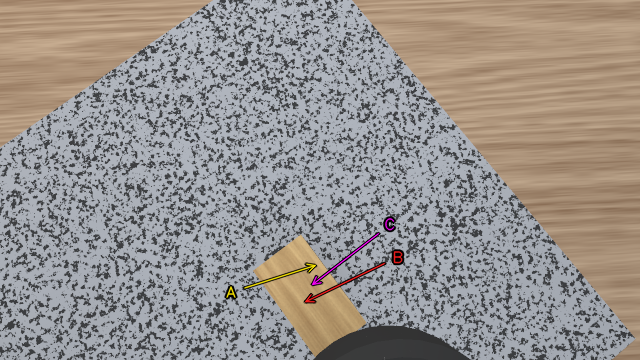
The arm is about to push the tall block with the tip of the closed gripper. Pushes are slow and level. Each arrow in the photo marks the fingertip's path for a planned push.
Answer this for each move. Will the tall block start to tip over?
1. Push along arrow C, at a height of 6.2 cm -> Yes
